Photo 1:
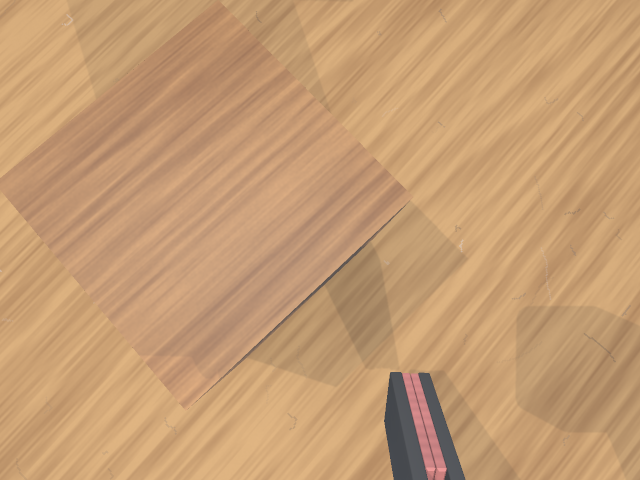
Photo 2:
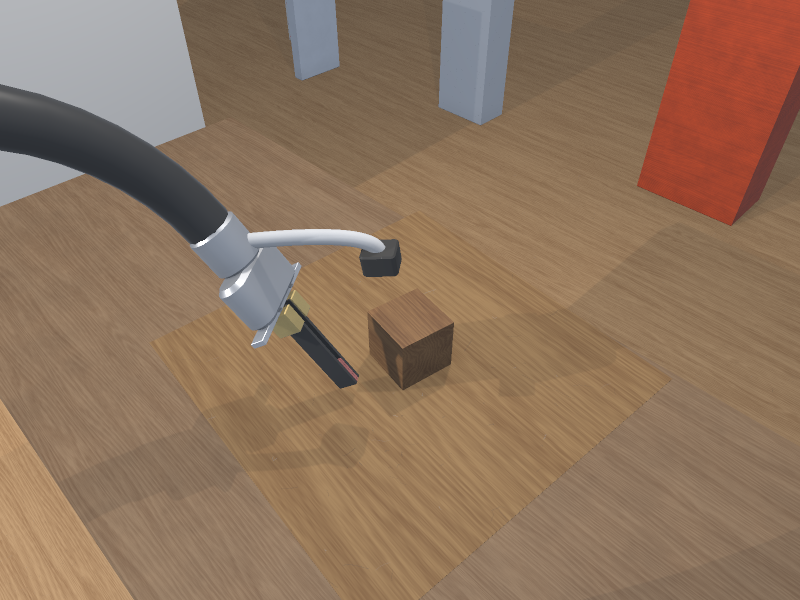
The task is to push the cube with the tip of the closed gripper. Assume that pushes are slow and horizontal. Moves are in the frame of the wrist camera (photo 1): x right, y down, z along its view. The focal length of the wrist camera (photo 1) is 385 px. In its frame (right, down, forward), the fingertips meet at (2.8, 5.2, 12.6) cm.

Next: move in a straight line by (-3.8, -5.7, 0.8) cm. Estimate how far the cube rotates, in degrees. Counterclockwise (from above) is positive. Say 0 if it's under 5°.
25
